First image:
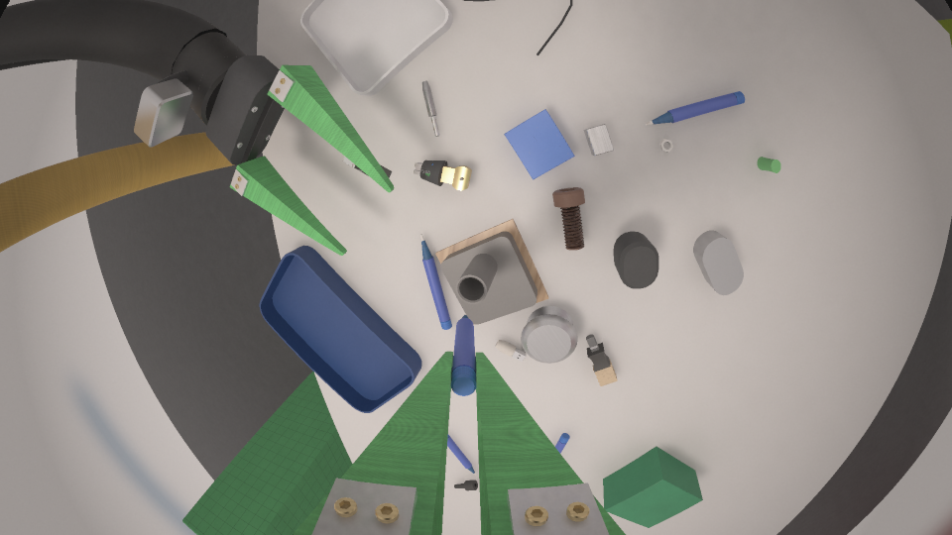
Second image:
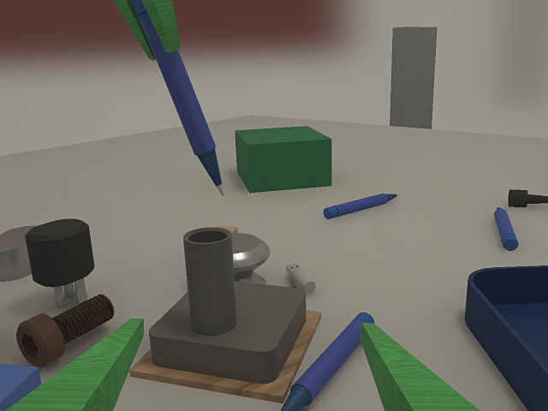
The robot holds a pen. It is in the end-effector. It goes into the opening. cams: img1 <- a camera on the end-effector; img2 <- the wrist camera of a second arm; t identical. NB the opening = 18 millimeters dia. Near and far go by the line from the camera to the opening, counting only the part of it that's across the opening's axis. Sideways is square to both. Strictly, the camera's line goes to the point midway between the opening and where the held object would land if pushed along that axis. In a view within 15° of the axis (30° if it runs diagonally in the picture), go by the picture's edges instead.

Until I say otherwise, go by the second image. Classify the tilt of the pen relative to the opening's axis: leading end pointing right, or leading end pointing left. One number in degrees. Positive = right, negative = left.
18
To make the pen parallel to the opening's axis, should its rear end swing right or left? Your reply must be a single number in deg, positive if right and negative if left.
18
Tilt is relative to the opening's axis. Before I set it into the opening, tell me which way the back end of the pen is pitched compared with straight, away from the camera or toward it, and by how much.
Away from the camera by 4°
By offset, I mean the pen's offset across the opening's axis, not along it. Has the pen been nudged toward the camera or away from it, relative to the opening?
Away from it
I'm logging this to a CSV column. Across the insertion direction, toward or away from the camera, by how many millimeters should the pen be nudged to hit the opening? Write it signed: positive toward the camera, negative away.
6.5
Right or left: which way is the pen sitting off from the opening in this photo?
right
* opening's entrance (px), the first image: (471,289)
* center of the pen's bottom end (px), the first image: (465,314)
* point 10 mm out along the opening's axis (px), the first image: (467,296)
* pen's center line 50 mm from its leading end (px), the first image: (464,343)
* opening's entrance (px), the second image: (207,235)
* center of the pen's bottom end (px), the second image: (223,195)
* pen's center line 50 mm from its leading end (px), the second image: (182,94)
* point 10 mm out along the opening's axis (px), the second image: (205,214)
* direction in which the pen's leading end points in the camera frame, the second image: [0.34, 0.91, 0.25]
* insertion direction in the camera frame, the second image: [0.03, 0.96, 0.29]
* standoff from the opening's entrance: 16.8 mm
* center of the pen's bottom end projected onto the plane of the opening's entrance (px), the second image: (225,229)
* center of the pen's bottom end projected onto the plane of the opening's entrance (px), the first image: (470,303)
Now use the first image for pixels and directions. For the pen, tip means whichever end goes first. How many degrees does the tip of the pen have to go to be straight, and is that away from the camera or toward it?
16°, toward the camera
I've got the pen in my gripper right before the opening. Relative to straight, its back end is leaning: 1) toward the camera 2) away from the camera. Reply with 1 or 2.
1
